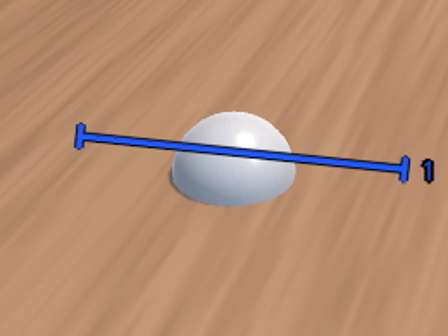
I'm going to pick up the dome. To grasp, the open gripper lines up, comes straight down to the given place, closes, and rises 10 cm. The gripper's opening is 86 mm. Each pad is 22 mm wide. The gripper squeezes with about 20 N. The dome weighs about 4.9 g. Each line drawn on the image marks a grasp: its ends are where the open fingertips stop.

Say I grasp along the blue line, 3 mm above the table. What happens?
It's held firmly, and lifts cleanly.
